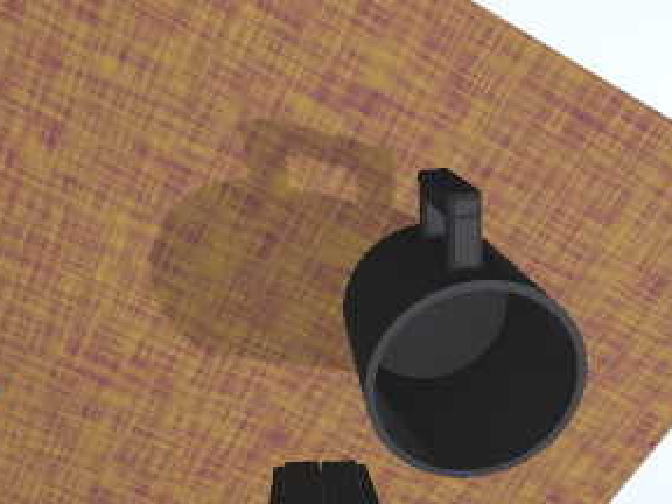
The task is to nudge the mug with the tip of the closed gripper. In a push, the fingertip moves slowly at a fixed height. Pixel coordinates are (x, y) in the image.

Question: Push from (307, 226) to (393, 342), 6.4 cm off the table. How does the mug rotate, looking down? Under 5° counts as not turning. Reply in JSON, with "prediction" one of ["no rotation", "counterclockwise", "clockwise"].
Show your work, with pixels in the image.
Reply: In the image, it goes mostly down.
The center of mass is at (444, 321). Projected to the push's height, it's at (460, 347).
The push's line passes left of the center of mass.
Pushing down, left of the center of mass, turns it counterclockwise.
Answer: {"prediction": "counterclockwise"}
